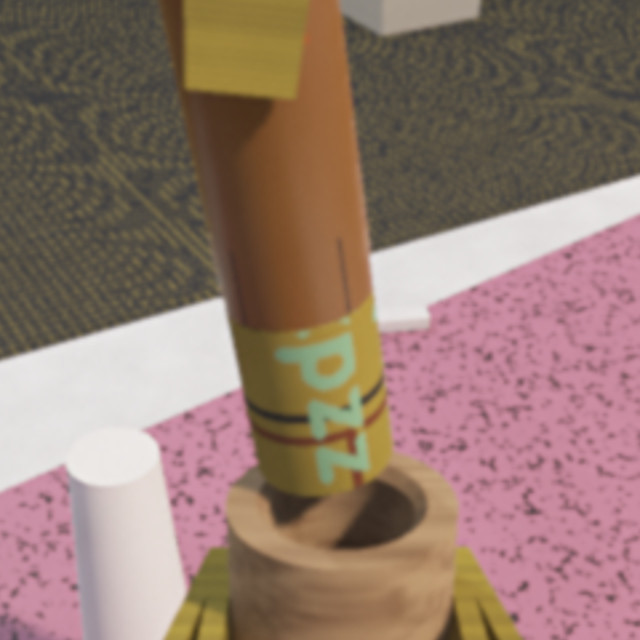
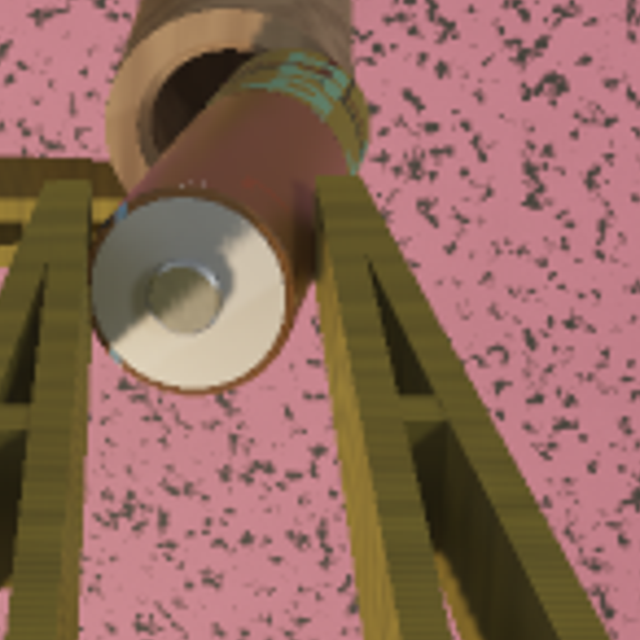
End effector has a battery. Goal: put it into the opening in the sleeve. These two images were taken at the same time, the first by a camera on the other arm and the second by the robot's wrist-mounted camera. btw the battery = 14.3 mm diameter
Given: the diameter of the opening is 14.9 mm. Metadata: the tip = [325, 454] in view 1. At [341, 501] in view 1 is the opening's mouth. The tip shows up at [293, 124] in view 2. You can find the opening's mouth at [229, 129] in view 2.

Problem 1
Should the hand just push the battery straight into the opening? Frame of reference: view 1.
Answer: Not yet. Swing the battery's rear end 7.6 degrees right and 7.4 degrees farther from the camera, pivoting on its tip. Shift the battery 1.7 mm right and 5.8 mm closer to the camera. Then slide it straight in.

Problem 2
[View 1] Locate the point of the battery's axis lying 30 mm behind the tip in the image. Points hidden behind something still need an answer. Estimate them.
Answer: [280, 187]

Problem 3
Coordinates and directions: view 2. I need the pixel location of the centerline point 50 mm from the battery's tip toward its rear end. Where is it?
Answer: [187, 293]

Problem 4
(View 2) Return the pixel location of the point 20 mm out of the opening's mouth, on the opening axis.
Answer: [217, 216]

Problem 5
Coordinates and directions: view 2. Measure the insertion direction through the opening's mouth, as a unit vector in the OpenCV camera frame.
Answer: [0.08, -0.30, 0.95]

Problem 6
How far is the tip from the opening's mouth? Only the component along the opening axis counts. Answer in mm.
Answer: 2.0 mm

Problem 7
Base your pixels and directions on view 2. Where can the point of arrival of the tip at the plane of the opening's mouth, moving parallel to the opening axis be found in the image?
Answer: [293, 116]

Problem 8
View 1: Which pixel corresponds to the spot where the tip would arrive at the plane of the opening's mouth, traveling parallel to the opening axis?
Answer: [325, 471]
